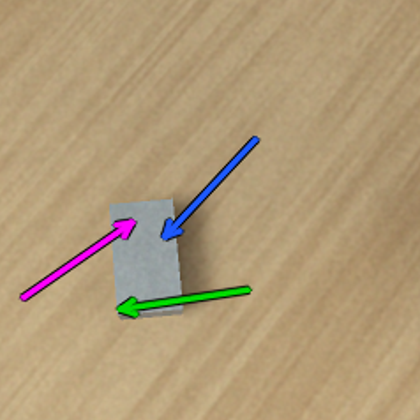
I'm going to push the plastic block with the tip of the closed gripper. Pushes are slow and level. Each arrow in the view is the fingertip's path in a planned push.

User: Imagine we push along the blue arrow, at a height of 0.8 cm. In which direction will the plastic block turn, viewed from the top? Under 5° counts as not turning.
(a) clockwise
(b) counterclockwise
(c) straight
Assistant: b
